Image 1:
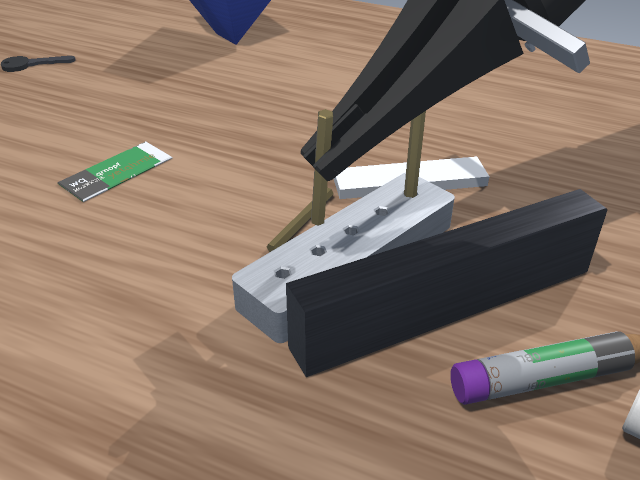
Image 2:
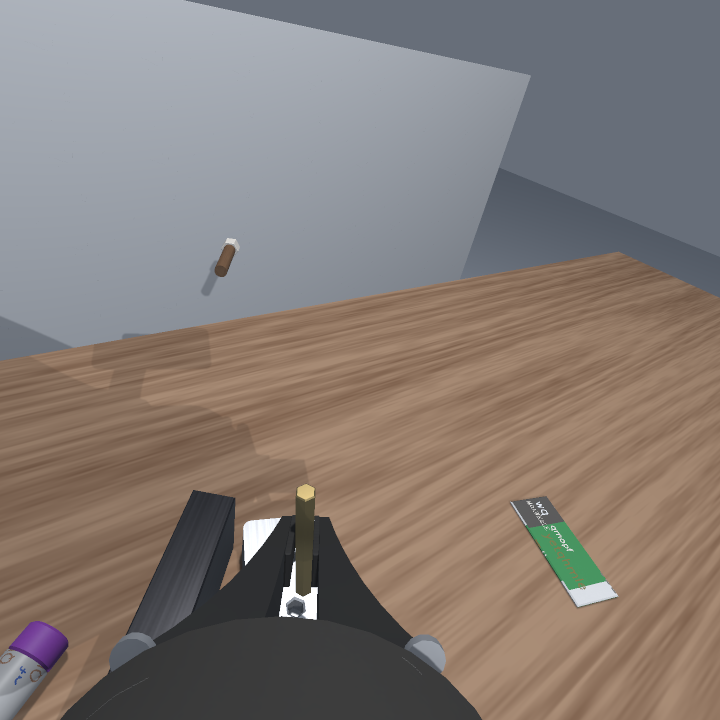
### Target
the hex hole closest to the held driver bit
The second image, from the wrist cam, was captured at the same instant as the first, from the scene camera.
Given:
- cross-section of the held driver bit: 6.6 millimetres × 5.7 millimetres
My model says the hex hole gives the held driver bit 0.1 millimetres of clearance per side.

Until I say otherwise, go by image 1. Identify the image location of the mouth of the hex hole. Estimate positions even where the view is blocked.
(318, 250)
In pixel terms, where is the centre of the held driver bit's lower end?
(317, 221)
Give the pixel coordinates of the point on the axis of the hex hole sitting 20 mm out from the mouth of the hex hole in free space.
(318, 215)
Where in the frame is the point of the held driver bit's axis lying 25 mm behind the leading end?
(320, 177)
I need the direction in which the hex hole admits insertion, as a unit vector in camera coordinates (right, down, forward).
[0.00, 0.78, 0.63]
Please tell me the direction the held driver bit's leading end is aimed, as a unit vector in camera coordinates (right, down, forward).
[-0.06, 0.72, 0.69]
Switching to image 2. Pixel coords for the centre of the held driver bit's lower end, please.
(303, 588)
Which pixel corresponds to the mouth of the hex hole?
(295, 607)
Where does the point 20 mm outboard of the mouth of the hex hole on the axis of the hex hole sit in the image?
(301, 581)
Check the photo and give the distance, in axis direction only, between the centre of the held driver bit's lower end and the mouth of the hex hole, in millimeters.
15.7
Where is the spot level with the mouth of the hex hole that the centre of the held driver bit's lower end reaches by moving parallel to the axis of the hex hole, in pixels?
(298, 608)
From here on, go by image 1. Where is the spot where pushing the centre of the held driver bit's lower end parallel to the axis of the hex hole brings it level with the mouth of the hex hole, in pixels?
(317, 248)
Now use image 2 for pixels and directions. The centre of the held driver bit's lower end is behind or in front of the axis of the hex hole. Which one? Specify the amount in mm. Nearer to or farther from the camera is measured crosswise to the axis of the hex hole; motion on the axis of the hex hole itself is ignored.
0.3 mm in front
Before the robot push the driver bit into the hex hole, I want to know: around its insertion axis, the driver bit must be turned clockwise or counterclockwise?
Counterclockwise
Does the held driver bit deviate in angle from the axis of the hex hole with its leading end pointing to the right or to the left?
right
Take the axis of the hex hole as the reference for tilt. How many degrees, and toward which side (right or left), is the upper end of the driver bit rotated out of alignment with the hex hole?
6° to the left
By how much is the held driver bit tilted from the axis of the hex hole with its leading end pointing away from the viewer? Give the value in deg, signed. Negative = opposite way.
+1
